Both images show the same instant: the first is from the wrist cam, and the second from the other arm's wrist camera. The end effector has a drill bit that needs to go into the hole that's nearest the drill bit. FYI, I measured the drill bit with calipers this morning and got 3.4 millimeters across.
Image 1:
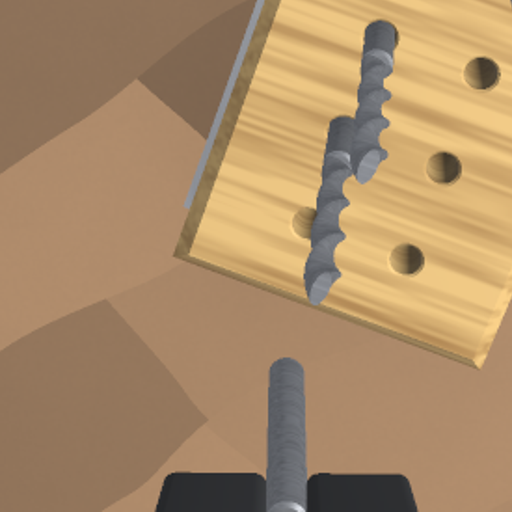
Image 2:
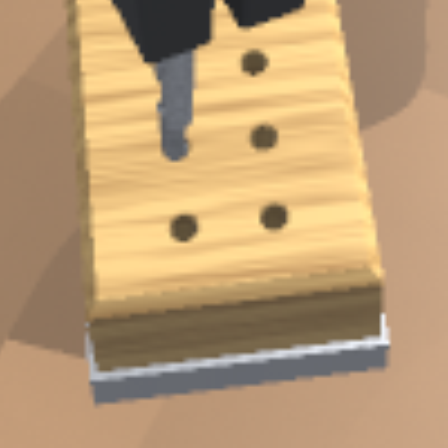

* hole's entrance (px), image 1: (308, 224)
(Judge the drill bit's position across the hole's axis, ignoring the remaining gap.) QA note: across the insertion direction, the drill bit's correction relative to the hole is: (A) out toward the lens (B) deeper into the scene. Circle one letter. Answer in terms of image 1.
A
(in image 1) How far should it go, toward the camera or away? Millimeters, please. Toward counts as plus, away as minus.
+2.0 mm
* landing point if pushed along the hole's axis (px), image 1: (309, 241)
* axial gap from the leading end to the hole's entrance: 31.5 mm
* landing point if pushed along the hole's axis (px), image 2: (190, 239)
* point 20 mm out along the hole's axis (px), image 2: (174, 154)
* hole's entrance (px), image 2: (182, 227)
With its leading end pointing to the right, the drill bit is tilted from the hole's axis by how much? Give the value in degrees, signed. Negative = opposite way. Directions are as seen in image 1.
-5
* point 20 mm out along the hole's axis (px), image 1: (294, 299)
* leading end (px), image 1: (286, 372)
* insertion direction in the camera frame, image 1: [0.11, -0.21, 0.97]
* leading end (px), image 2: (177, 120)
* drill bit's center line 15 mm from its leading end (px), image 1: (286, 456)
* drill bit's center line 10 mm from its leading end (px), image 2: (179, 73)
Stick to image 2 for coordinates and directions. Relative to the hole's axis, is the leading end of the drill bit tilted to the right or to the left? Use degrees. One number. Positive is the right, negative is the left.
-5
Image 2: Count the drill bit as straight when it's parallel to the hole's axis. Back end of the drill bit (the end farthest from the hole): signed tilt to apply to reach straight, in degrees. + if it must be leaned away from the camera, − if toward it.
-2°
